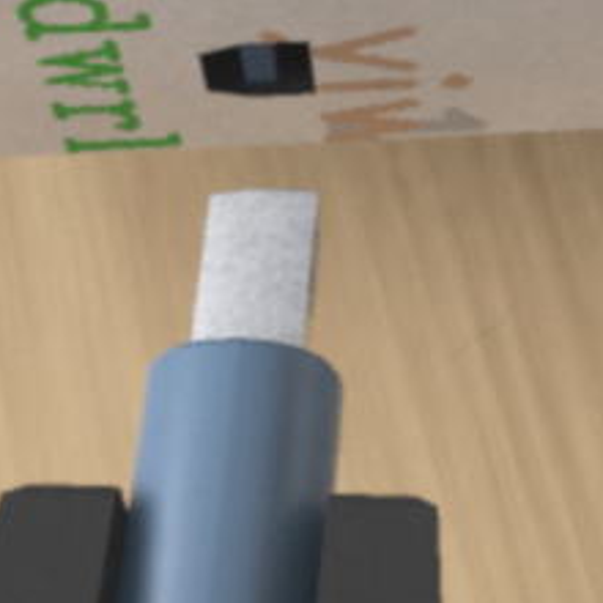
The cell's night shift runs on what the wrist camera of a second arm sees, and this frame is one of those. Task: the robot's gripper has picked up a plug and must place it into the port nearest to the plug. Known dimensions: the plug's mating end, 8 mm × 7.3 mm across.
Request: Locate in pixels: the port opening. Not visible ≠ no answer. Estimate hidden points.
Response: (257, 70)
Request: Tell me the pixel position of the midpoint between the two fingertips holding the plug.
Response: (231, 517)
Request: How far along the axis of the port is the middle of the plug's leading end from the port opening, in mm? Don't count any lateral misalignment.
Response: 10 mm
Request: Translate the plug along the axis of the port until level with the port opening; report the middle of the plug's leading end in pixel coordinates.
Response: (268, 86)
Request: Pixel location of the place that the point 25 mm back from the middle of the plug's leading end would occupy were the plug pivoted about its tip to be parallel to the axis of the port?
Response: (260, 578)
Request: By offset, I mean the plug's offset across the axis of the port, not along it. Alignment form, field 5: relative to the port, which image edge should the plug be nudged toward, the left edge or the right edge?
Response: Left edge
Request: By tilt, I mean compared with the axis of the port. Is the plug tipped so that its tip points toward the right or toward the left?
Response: Its tip points toward the right.
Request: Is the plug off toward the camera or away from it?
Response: away
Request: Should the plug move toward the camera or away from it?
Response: toward
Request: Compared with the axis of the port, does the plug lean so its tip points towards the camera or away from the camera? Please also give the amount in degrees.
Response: Away, 2 degrees
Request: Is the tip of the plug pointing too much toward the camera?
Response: No
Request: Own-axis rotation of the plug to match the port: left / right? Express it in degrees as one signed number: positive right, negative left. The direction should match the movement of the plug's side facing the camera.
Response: -1
